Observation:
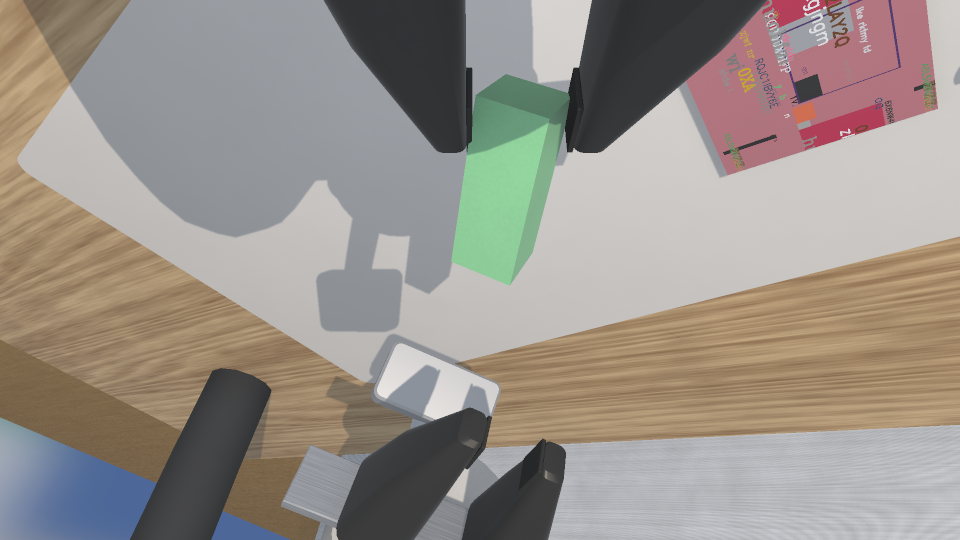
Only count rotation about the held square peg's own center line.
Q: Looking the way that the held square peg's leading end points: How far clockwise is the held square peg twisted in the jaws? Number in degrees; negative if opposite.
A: +26

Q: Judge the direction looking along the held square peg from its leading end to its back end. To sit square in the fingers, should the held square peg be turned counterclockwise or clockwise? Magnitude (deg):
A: clockwise, 26 degrees
